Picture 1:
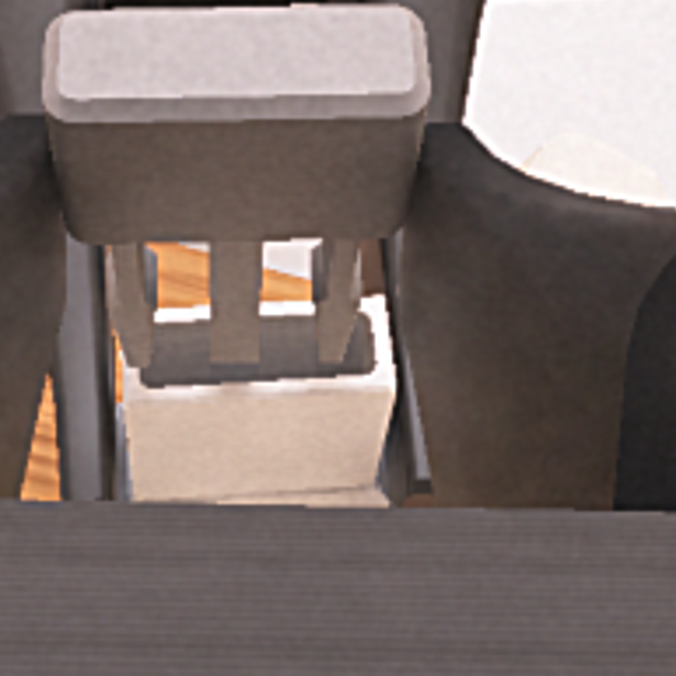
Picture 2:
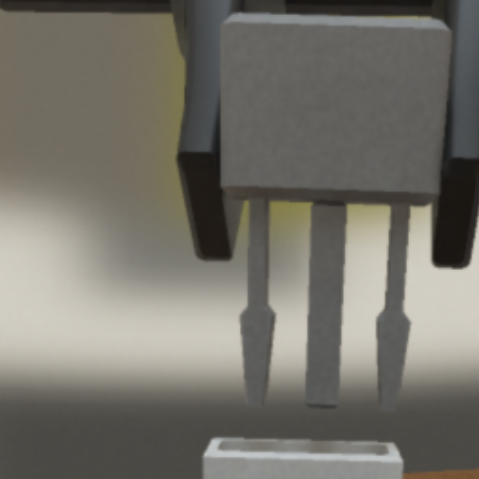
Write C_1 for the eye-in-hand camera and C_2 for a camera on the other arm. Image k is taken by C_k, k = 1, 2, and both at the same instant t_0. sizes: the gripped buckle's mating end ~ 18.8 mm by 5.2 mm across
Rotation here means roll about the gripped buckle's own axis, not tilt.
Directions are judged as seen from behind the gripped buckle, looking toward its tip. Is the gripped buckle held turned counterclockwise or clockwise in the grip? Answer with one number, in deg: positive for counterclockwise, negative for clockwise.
3
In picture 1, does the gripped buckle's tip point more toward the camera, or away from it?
Away
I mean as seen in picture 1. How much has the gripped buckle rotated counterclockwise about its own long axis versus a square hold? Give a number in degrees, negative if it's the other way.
3
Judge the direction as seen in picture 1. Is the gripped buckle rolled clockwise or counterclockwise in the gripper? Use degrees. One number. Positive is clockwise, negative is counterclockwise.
-3
